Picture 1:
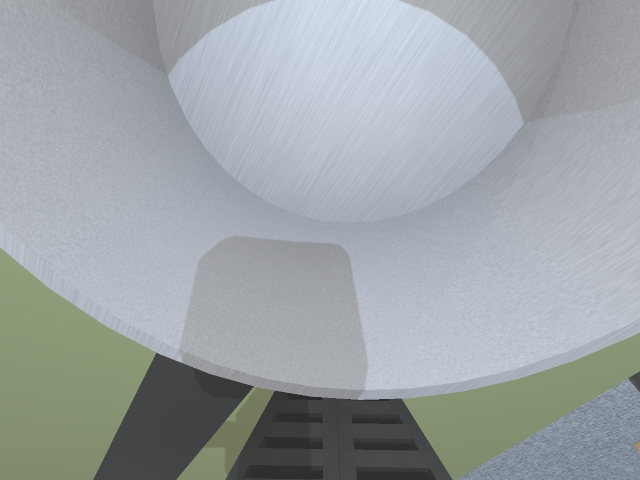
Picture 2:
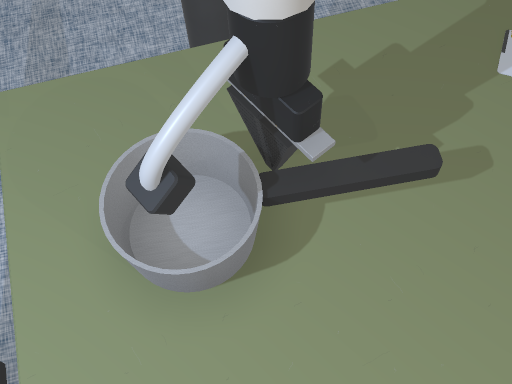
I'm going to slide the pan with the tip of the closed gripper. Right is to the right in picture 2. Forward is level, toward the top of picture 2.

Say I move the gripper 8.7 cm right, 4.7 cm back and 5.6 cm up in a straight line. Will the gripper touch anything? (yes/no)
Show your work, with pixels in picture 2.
Path of the gripper's tip: (273, 165) to (395, 179)
Height above the table: 1.3 cm to 6.9 cm
After 1.9 cm, a finger hits the pan at (298, 166).
Answer: yes
